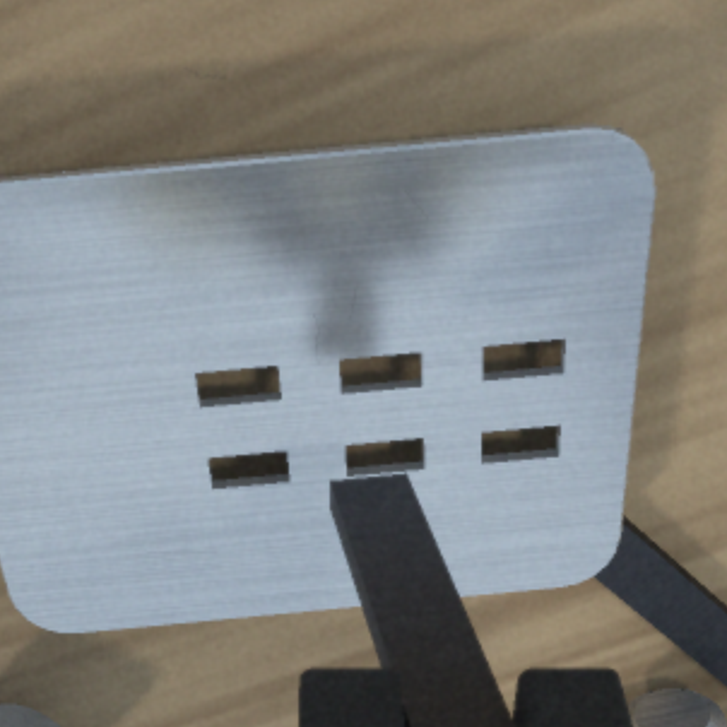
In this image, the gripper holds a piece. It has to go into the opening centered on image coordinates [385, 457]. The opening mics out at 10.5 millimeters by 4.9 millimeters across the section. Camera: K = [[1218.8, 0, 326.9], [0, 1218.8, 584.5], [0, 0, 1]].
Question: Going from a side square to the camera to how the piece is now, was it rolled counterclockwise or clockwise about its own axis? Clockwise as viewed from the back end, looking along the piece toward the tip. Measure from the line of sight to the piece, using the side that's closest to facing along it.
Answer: clockwise
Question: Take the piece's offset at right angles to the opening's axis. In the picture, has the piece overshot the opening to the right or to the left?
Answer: It has overshot to the left.
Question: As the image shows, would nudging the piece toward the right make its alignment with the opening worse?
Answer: No
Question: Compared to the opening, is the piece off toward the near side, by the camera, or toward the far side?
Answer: Toward the near side, 7.7 mm.
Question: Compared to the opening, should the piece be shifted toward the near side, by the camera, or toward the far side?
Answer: Toward the far side, 7.7 mm.
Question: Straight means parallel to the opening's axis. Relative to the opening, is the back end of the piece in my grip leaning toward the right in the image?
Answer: Yes
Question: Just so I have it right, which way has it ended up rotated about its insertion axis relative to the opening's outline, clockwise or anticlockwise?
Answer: Clockwise
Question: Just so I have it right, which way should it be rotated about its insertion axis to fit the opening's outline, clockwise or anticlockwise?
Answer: Anticlockwise
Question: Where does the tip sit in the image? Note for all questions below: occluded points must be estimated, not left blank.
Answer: (367, 488)
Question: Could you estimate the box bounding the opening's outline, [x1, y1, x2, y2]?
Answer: [344, 437, 424, 476]
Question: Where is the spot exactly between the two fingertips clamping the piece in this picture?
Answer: (455, 708)
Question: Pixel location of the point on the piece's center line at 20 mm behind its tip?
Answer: (405, 590)
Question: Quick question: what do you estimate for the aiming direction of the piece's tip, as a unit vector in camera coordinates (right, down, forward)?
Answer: [-0.18, -0.60, 0.78]
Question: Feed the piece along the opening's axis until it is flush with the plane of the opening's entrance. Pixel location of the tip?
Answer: (354, 412)
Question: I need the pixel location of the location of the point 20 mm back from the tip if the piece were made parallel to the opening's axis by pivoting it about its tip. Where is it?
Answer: (384, 593)
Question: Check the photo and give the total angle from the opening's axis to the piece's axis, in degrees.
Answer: 6
